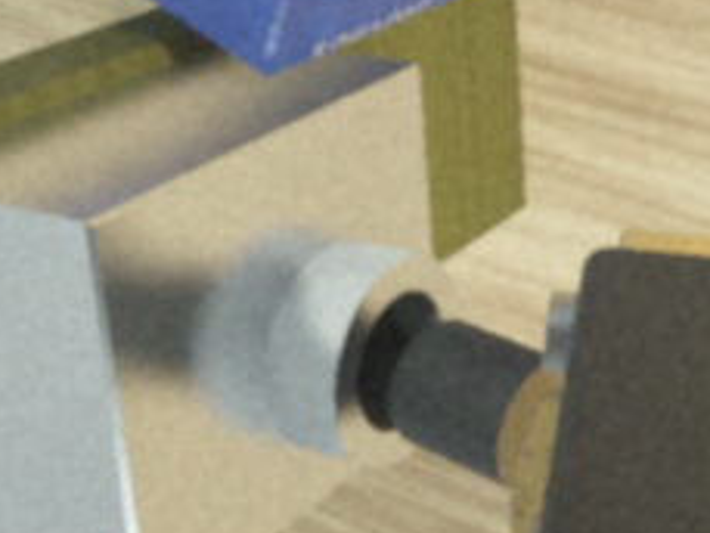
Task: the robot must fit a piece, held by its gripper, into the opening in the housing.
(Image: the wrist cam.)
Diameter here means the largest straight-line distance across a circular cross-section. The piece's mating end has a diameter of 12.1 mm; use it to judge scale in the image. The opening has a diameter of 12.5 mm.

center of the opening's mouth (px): (401, 360)
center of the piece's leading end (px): (433, 379)
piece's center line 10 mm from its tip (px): (515, 414)
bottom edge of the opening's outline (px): (383, 426)
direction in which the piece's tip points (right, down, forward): [-0.82, -0.20, 0.54]
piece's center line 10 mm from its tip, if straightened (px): (525, 402)
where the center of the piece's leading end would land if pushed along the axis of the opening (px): (390, 369)
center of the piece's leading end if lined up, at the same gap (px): (444, 371)
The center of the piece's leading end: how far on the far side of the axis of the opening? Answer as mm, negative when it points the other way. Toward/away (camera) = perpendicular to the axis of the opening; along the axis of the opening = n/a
-1.4
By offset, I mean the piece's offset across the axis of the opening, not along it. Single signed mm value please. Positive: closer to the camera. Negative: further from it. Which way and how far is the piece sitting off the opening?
1.4
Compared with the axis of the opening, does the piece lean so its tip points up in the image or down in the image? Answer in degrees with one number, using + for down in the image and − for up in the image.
-7
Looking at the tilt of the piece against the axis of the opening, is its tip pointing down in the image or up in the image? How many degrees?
up, 7°
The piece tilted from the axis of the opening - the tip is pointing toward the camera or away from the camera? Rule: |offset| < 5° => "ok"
away
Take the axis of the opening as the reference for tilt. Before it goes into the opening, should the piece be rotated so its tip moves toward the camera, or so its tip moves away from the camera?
It should be rotated so its tip moves toward the camera.
